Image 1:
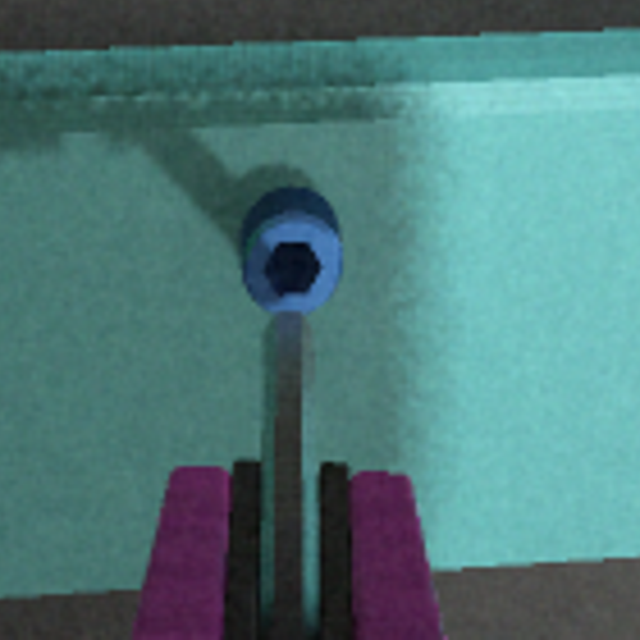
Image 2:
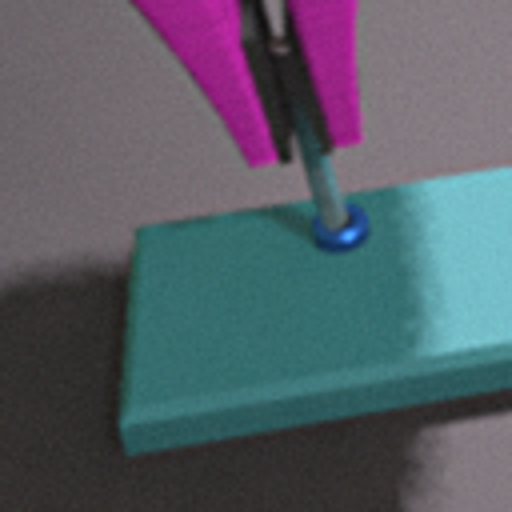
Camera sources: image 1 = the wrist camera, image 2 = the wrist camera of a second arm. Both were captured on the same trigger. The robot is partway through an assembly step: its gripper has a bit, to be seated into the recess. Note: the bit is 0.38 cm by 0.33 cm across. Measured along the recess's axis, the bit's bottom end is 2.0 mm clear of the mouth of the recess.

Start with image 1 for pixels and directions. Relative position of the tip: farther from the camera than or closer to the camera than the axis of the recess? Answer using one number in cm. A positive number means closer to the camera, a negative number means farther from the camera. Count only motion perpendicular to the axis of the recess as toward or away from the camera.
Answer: -0.27
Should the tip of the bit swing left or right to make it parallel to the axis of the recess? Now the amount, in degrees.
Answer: Left, 4.6°
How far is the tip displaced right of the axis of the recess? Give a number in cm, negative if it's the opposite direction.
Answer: -0.07
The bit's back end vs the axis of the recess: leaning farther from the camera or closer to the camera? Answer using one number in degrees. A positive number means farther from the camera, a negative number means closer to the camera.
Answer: 2.8
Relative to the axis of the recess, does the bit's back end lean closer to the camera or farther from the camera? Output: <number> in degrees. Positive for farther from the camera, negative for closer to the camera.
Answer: 2.8
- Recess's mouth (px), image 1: x=292, y=268
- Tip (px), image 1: x=288, y=328
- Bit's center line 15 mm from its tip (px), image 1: x=288, y=548
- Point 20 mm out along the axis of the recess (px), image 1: x=316, y=540
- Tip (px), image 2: x=334, y=222
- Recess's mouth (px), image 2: x=338, y=219
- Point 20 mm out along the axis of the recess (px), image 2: x=318, y=111
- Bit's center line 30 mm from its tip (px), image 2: x=286, y=64
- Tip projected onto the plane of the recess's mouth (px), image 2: x=336, y=233
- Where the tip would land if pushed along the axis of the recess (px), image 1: x=287, y=304
